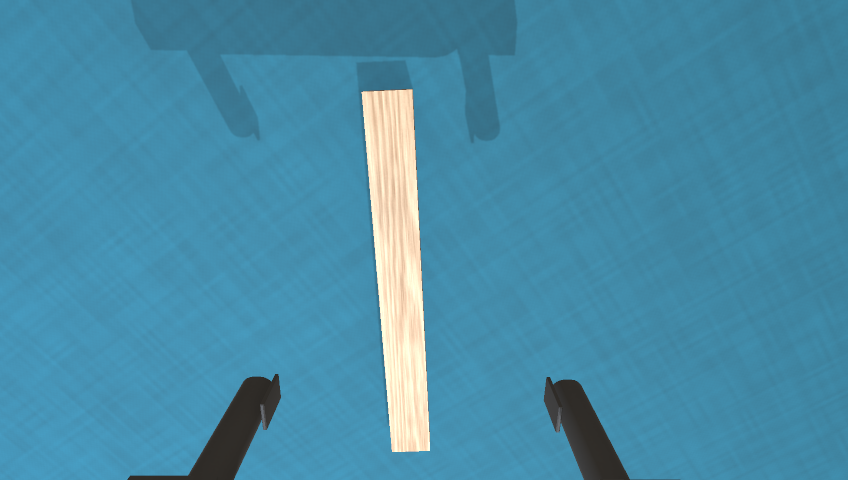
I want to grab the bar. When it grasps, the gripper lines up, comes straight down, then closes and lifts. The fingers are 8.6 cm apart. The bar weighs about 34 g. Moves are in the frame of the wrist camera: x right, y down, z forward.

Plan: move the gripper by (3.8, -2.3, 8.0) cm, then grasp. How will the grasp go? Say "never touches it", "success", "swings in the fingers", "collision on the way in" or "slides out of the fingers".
collision on the way in

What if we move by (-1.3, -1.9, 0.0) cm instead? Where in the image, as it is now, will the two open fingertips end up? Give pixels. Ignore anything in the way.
(239, 326) and (504, 329)

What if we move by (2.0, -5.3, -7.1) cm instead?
(269, 203) and (772, 209)
